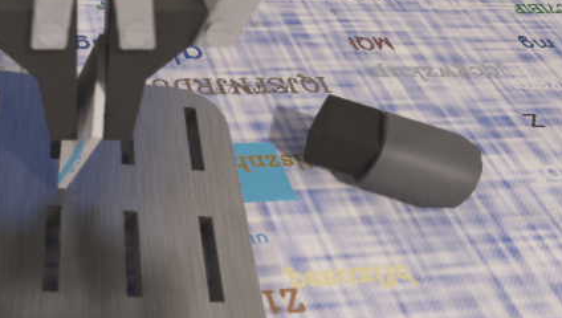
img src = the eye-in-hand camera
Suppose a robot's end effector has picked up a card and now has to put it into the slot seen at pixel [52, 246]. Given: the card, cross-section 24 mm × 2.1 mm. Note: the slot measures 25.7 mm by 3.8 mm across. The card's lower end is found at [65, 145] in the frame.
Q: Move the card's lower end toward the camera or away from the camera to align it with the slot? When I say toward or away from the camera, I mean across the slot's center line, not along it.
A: toward
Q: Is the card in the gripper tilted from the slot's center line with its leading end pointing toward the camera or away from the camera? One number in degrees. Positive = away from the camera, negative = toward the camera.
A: 19
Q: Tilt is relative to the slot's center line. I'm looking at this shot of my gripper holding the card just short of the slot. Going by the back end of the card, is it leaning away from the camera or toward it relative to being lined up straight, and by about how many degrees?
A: Toward the camera, 19°
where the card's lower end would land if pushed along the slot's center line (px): [62, 165]
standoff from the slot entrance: 7.5 mm
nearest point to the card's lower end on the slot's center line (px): [54, 228]
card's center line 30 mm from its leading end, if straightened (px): [76, 47]
